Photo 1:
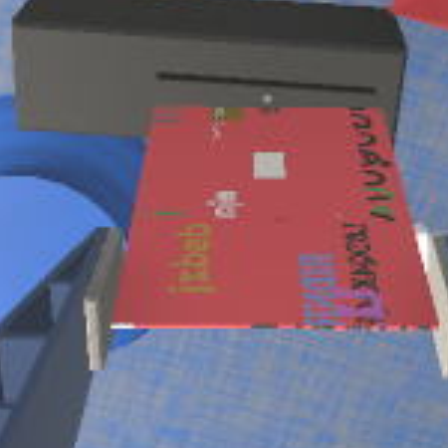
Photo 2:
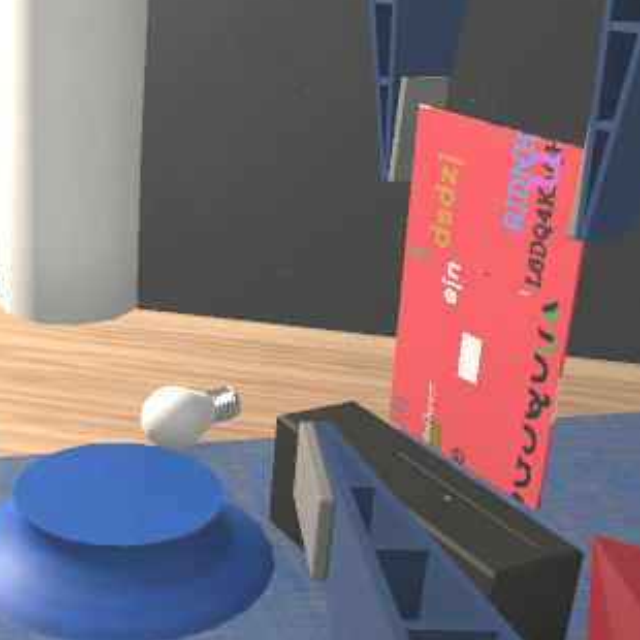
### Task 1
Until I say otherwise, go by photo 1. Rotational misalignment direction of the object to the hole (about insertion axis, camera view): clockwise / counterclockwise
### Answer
counterclockwise
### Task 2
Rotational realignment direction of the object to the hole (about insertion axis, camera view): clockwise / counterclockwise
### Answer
clockwise
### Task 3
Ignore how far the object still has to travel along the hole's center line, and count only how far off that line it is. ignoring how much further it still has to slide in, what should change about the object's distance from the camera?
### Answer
make it closer
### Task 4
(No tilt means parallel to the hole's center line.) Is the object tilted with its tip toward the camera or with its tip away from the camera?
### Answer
It's tilted 3° with its tip toward the camera.
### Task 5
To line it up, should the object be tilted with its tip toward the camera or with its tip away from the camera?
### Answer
Tilt it 3° with its tip away from the camera.
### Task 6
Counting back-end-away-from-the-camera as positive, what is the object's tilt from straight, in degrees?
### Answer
3 degrees
